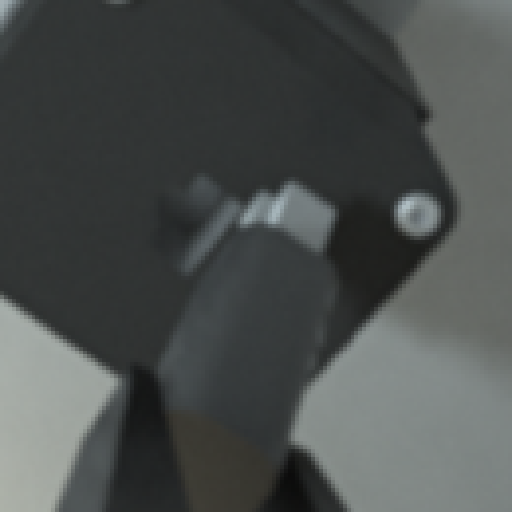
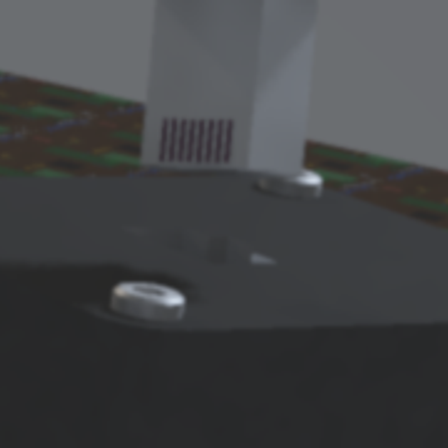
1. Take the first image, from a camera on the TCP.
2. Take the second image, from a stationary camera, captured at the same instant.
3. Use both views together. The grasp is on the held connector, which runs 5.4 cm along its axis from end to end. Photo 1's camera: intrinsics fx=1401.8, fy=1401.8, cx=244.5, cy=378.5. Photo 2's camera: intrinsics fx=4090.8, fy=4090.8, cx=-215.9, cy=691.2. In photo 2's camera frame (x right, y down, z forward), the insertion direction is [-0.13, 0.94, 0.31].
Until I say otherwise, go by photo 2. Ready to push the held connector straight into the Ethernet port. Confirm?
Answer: Not yet. Swing the held connector's rear end 4.3° right and 13.9° toward the camera, pivoting on its leading end. Twist it 6.7° clockwise, as seen from its rear end. Shift the held connector 0.08 cm left and 1.24 cm away from the camera. Then push it straight in.
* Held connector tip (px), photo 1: (288, 228)
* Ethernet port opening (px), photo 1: (193, 225)
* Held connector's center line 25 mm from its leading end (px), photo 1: (250, 328)
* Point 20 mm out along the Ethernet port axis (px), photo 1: (192, 283)
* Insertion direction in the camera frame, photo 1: [-0.03, -0.45, 0.89]
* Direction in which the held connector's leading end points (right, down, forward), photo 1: [0.20, -0.54, 0.82]
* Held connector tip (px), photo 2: (220, 172)
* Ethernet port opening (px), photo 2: (198, 245)
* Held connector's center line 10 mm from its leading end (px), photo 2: (231, 49)
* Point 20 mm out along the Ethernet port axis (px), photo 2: (238, 11)
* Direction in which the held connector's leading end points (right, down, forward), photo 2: [-0.09, 0.99, 0.07]
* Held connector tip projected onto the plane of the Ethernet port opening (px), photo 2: (202, 275)
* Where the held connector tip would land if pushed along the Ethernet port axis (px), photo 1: (284, 205)
